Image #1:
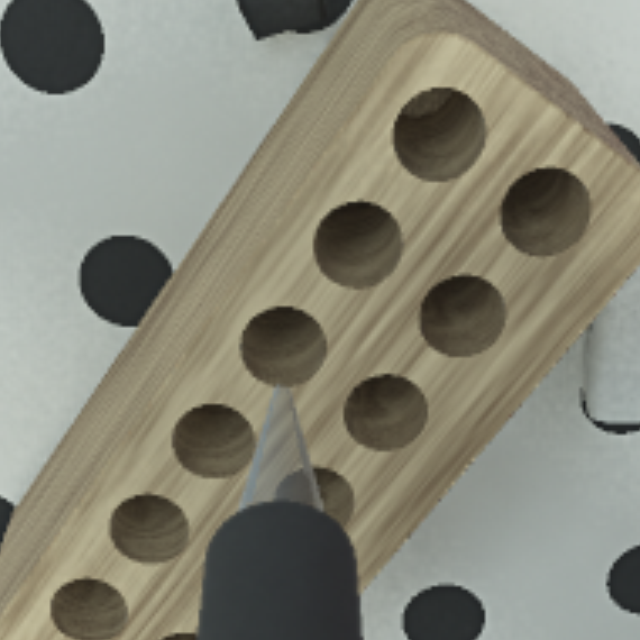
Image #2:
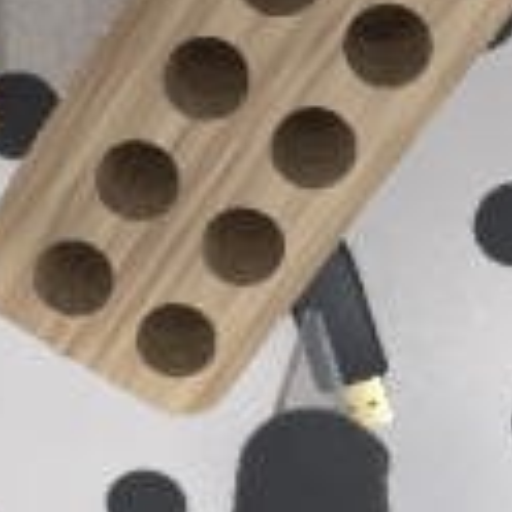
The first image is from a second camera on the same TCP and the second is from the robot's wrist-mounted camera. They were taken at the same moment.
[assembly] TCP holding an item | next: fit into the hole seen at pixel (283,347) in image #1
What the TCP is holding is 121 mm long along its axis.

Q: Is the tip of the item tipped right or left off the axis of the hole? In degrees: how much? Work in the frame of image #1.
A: 0°

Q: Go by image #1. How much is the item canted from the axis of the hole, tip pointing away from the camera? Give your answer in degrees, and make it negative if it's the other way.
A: 0

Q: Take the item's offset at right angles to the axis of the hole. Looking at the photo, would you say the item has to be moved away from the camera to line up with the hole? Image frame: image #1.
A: Yes

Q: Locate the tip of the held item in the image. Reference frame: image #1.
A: (282, 393)

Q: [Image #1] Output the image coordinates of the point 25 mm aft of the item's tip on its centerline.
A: (281, 482)

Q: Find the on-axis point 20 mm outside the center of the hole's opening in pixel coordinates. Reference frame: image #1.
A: (283, 398)

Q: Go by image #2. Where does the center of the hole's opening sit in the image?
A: (313, 148)

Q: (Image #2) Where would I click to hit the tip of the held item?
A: (312, 317)

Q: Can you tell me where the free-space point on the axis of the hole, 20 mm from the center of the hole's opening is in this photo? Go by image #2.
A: (313, 183)

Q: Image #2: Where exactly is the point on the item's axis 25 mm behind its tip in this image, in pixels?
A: (311, 396)

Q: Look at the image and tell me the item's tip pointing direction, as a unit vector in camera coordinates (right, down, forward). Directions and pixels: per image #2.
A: [-0.01, -0.46, 0.89]

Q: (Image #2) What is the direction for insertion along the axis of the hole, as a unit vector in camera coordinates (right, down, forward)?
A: [-0.01, -0.46, 0.89]

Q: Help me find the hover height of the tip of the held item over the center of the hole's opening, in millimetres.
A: 44.3 mm

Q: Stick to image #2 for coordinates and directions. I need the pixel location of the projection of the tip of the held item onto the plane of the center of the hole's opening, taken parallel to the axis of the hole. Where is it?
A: (313, 216)

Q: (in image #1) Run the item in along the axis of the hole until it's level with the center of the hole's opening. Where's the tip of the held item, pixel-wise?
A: (283, 278)
